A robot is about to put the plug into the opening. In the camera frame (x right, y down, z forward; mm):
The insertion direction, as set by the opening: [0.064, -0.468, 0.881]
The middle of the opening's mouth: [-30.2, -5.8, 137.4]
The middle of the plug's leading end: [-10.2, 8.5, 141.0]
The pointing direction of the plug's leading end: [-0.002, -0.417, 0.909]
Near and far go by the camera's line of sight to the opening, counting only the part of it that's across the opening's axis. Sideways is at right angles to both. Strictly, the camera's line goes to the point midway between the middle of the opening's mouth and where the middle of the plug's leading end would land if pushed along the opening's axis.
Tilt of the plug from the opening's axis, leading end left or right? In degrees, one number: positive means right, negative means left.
-2.2
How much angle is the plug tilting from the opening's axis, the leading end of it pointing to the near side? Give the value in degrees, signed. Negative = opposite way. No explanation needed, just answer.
-4.5
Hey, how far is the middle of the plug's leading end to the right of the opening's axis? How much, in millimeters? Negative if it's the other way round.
24
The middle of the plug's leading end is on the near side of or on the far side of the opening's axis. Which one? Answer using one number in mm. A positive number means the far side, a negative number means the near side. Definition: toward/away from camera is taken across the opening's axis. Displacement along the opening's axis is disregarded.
5
